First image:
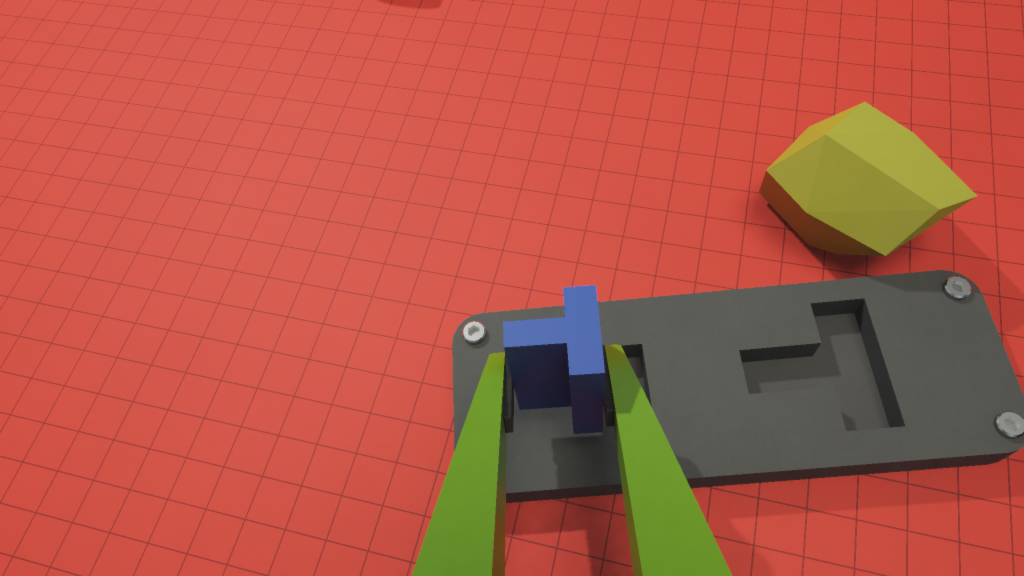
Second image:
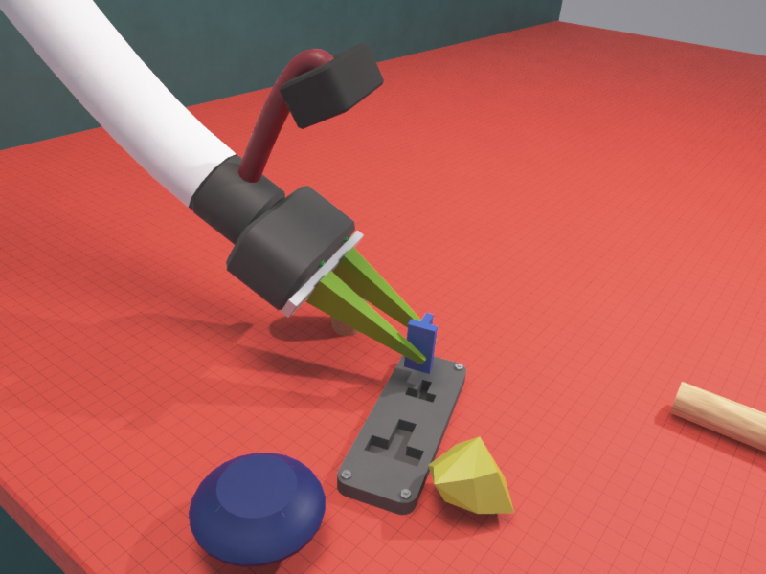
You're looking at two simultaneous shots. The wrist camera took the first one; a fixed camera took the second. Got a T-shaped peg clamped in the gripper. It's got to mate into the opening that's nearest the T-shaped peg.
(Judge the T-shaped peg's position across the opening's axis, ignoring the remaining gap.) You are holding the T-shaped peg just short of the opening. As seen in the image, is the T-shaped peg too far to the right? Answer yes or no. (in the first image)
No
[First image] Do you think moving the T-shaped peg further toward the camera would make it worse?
Yes
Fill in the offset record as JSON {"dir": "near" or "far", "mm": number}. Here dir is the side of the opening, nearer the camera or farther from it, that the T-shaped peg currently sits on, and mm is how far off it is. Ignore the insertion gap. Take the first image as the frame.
{"dir": "near", "mm": 6.8}
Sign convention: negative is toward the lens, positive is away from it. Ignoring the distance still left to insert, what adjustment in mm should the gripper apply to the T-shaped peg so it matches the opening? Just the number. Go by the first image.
6.8
